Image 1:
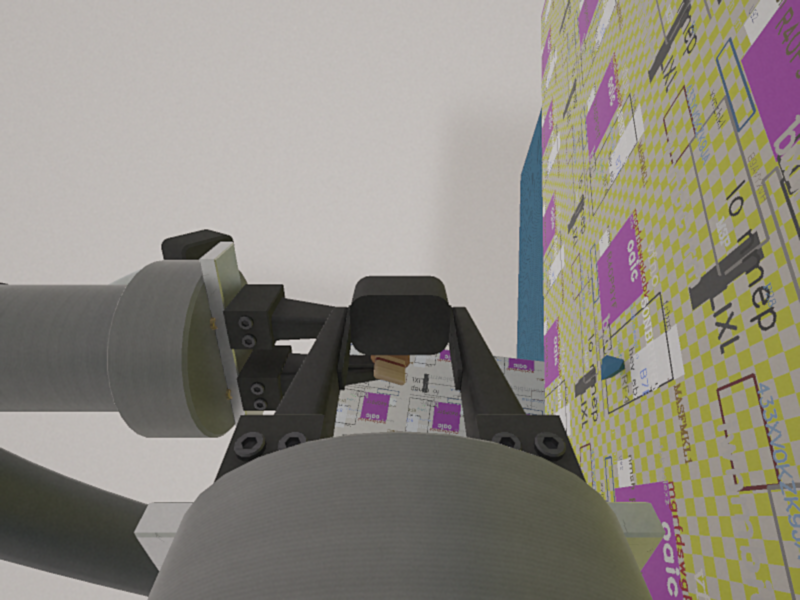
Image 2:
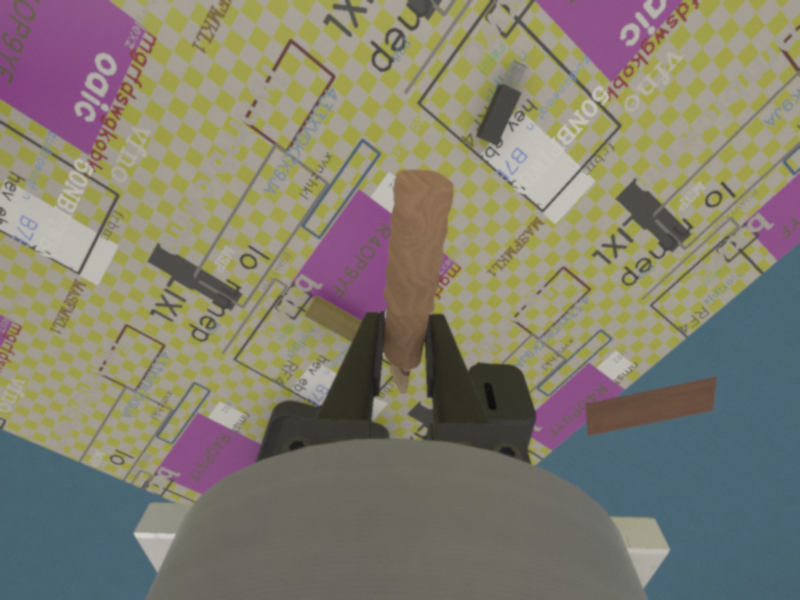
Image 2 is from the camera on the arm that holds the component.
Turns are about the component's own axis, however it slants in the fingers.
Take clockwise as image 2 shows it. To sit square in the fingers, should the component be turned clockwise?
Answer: yes
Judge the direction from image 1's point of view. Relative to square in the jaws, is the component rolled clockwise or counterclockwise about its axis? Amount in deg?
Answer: 21 deg clockwise
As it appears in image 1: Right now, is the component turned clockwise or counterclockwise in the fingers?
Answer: clockwise
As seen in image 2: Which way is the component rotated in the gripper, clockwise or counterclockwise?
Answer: counterclockwise
